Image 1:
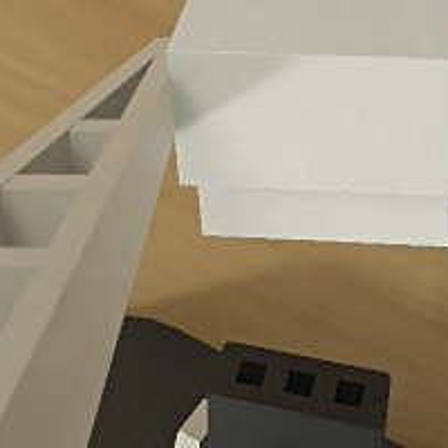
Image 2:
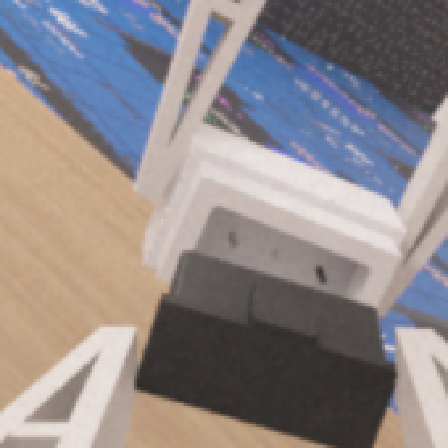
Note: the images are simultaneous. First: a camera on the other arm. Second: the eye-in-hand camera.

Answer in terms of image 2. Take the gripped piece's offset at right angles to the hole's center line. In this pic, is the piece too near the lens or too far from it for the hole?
Too near
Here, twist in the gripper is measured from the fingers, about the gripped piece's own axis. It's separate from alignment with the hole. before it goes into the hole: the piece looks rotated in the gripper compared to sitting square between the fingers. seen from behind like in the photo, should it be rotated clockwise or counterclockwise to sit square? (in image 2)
counterclockwise
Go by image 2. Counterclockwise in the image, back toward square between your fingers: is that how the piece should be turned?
Yes
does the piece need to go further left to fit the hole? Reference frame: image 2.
no
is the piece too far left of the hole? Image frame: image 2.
yes
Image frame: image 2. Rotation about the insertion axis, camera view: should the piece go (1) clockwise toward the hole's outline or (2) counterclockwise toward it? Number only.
1
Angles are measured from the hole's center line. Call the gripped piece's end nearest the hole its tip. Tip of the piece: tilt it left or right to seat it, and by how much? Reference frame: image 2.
Left by 5°
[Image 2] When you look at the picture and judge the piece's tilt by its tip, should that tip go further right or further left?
The tip should go further left.
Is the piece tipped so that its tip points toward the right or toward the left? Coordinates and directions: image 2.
Its tip points toward the right.
